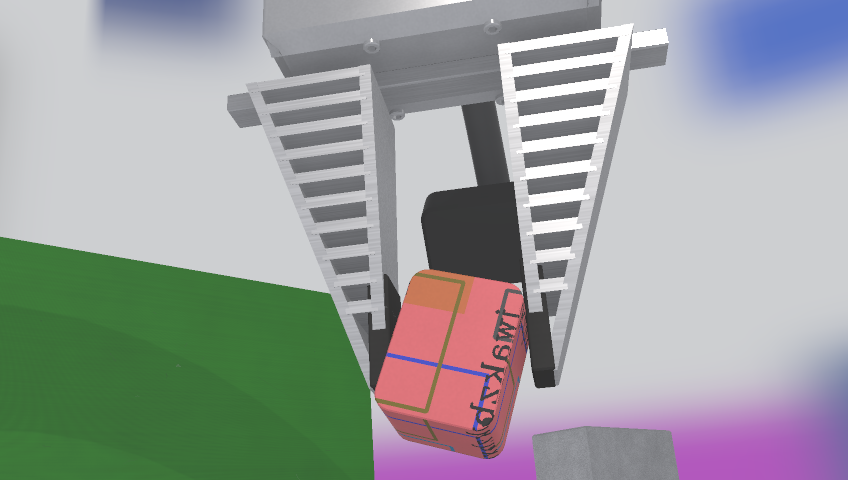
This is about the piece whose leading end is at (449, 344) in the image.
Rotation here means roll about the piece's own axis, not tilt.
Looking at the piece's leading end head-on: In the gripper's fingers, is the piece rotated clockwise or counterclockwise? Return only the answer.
Clockwise

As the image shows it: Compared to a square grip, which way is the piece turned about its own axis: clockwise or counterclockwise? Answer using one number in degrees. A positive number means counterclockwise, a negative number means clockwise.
-18

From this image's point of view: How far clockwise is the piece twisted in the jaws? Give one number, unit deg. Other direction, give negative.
18
